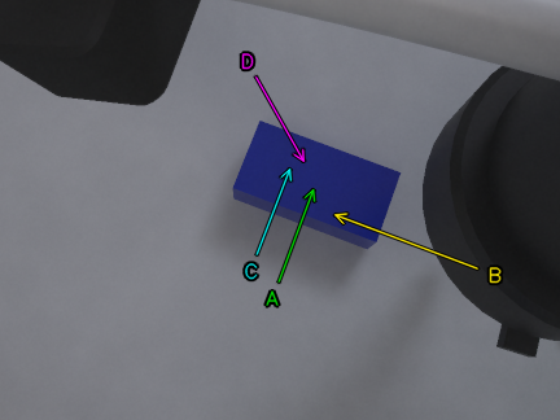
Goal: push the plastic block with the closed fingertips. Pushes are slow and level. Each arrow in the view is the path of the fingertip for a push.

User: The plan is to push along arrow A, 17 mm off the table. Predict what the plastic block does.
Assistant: It slides along with almost no turn.
